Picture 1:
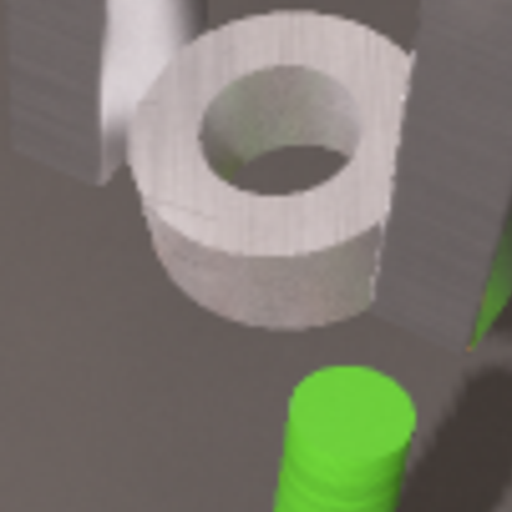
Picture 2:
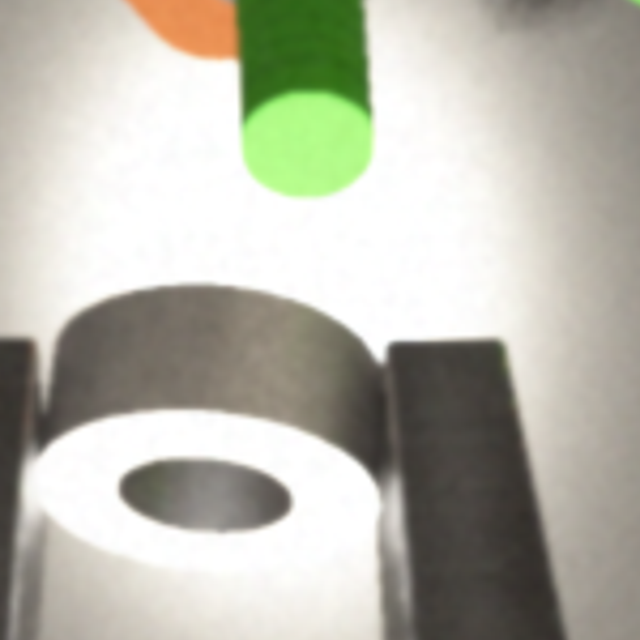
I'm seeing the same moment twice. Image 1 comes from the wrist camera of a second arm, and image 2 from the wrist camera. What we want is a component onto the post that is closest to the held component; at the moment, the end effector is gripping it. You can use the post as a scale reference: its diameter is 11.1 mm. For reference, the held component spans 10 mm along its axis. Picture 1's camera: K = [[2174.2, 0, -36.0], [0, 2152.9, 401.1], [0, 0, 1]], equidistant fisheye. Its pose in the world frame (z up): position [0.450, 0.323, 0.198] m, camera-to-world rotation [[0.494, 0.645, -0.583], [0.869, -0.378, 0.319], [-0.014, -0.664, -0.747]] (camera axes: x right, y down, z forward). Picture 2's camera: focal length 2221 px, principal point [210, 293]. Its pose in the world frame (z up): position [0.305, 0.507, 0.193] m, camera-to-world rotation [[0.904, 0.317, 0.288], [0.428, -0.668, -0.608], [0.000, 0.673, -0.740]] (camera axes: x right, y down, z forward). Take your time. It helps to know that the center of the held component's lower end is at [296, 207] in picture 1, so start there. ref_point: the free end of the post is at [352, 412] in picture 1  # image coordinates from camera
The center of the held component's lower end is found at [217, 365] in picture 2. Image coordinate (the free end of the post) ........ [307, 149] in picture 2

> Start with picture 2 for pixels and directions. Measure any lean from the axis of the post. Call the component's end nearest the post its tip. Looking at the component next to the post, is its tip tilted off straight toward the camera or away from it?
Its tip is tilted off toward the camera.
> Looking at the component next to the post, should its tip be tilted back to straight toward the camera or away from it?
Its tip should be tilted back away from the camera.
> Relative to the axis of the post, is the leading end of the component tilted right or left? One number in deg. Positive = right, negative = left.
5
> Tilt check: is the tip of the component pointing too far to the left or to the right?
right
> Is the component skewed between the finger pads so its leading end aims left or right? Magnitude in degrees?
Right, 5 degrees
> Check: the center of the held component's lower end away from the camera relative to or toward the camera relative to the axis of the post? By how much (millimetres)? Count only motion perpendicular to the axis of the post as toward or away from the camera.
Away, 1.7 mm
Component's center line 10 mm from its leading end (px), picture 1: [281, 132]
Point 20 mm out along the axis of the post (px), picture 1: [381, 250]
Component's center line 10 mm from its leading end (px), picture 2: [206, 490]
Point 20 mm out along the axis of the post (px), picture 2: [316, 322]
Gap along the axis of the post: 22.5 mm
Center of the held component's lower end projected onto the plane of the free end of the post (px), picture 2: [217, 168]
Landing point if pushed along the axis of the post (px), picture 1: [271, 391]
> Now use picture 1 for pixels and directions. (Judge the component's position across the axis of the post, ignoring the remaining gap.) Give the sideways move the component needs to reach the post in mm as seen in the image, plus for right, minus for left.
+7.3 mm
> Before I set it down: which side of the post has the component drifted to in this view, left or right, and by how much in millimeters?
Left, 7.3 millimeters
